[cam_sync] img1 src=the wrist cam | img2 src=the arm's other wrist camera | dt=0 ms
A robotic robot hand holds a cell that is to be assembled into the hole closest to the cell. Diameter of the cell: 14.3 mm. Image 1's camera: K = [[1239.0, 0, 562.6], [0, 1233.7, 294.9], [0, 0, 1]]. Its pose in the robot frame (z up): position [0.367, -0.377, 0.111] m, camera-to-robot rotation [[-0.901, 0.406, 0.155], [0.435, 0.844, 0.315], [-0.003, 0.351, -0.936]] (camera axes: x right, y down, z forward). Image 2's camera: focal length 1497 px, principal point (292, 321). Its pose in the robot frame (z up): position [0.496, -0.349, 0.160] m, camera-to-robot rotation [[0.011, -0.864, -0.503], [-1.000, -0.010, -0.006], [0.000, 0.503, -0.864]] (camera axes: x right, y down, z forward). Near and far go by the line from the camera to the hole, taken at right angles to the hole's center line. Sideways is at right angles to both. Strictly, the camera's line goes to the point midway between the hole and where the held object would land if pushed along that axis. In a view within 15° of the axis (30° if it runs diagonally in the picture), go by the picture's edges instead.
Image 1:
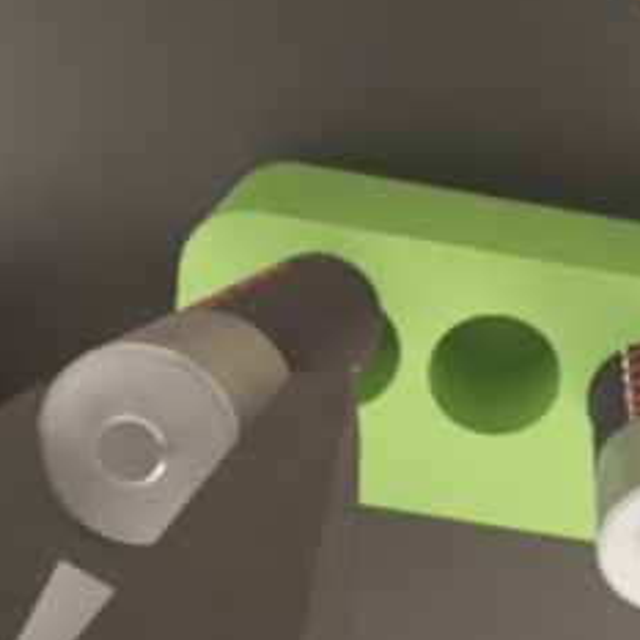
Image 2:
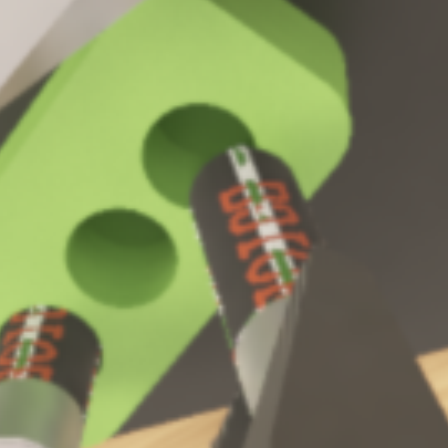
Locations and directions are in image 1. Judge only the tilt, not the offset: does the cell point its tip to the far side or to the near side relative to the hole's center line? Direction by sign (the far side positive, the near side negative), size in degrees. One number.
8.8

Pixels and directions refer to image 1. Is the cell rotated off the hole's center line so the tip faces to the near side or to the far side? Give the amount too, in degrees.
8.8° to the far side

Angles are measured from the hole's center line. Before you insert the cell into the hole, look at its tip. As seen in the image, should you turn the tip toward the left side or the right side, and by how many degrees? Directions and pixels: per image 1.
The left side, 7.7 degrees

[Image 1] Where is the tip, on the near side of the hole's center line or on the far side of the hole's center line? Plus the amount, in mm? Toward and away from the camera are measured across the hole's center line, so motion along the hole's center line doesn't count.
5.6 mm to the near side

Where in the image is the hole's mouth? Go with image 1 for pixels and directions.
(333, 349)

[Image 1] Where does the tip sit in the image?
(318, 316)

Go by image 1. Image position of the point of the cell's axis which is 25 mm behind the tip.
(248, 367)

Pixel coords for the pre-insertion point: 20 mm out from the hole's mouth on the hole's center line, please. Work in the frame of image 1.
(298, 428)

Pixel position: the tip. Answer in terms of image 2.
(243, 196)

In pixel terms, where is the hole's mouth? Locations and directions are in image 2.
(200, 157)

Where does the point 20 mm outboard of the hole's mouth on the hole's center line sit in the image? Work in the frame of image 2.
(191, 226)

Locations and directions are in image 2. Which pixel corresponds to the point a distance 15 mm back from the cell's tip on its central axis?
(264, 253)

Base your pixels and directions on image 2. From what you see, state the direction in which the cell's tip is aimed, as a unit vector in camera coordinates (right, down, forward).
[-0.20, -0.53, 0.83]

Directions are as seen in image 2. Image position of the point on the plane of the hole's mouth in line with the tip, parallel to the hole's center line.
(244, 176)

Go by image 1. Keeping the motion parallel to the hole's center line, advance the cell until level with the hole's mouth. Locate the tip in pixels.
(328, 297)

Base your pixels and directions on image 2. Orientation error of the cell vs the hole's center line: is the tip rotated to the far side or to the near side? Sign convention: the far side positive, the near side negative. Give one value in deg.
-1.1
